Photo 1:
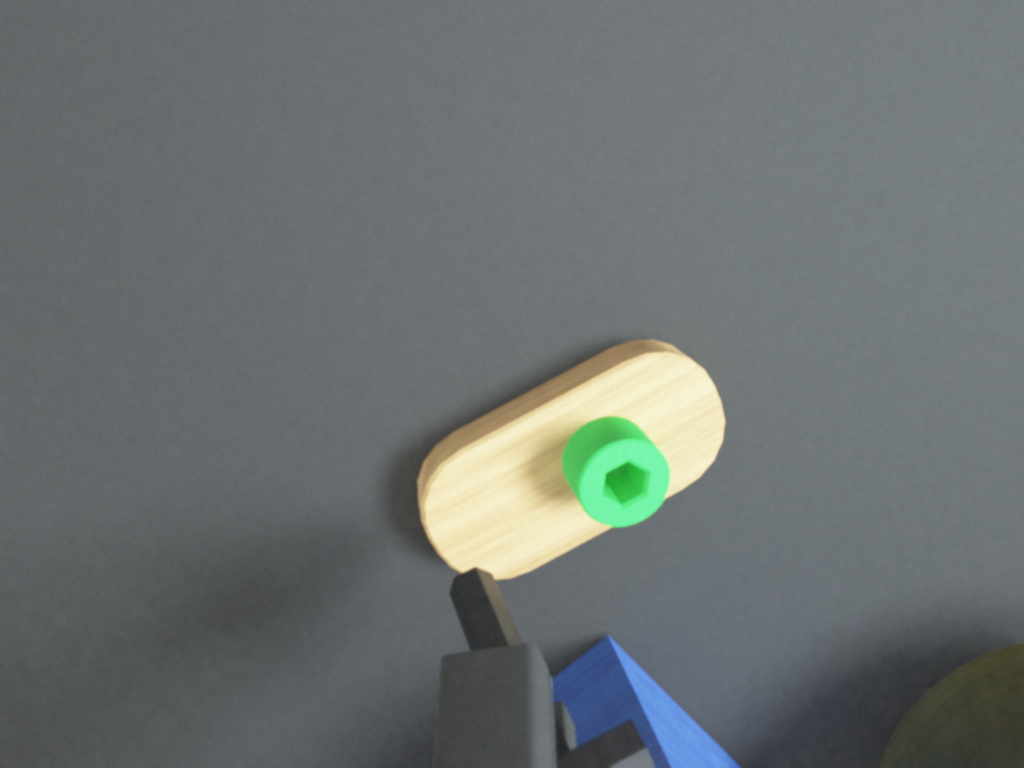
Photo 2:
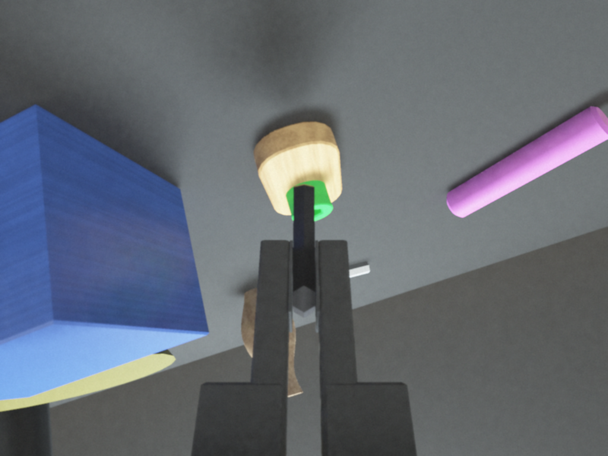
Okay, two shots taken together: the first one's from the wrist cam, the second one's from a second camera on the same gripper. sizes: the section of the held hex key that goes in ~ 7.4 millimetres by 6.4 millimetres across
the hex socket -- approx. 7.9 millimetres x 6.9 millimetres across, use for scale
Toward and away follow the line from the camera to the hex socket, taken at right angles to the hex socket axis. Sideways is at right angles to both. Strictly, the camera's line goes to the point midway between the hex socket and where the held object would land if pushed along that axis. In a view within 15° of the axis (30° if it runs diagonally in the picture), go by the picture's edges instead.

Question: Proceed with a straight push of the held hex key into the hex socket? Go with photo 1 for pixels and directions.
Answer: No. Swing the held hex key's back end 3° left and 16° to the near side, pivoting on its tip. Roll it 6° counterclockwise, as seen from its back end. Move the held hex key 0.029 m right and 0.003 m to the near side. Then slide it straight in.
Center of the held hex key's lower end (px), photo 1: (469, 581)
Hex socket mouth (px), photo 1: (625, 485)
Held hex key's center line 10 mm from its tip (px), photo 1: (490, 631)
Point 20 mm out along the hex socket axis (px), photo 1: (674, 555)
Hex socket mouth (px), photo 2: (312, 214)
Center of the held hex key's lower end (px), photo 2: (304, 187)
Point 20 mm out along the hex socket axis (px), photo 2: (328, 264)
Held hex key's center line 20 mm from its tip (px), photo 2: (304, 251)
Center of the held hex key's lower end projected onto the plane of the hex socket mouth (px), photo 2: (302, 182)
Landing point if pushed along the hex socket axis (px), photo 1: (468, 573)
